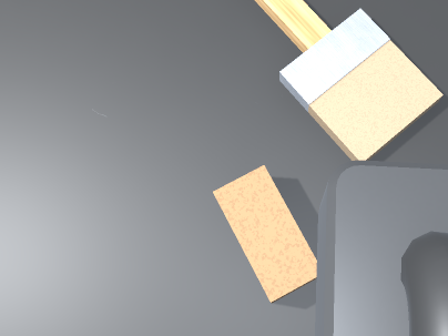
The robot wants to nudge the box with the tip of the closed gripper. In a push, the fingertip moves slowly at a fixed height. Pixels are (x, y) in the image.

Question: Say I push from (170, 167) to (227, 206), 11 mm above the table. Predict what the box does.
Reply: It slides along with almost no turn.
